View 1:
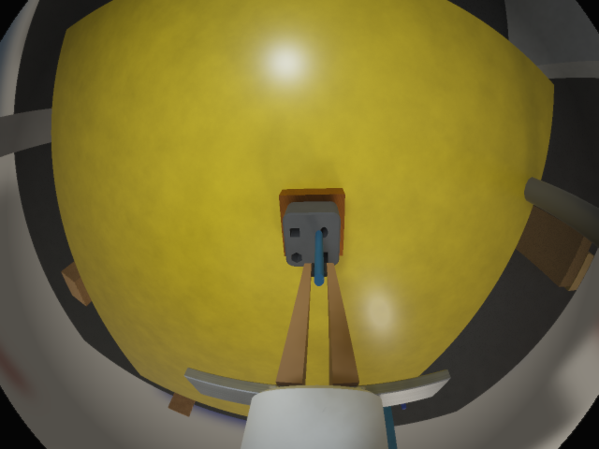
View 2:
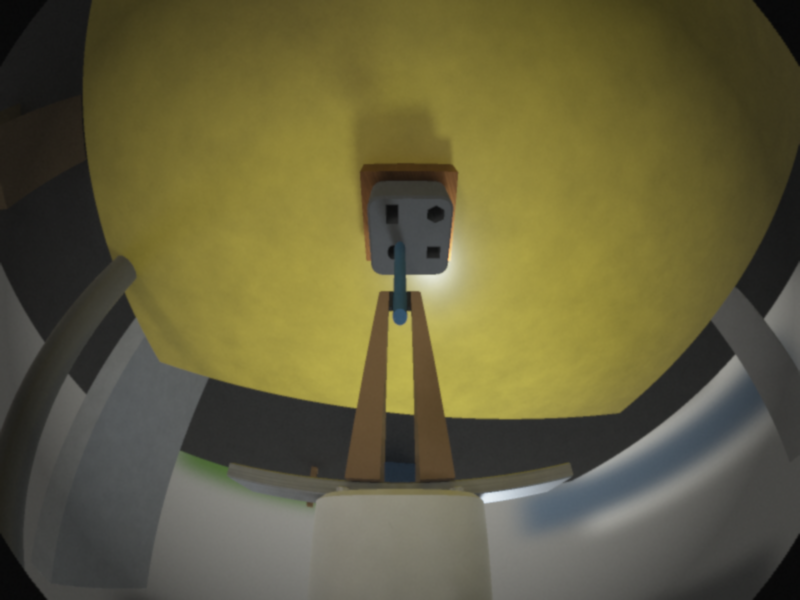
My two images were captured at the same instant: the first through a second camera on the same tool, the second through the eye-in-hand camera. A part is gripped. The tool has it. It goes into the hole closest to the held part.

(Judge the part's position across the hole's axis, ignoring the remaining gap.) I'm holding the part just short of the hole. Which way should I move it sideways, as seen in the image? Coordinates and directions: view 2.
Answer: Left.
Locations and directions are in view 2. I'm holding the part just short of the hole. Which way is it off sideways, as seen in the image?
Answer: Right.
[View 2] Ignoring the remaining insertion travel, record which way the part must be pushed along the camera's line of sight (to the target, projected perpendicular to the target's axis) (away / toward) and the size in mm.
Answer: Away, 4 mm
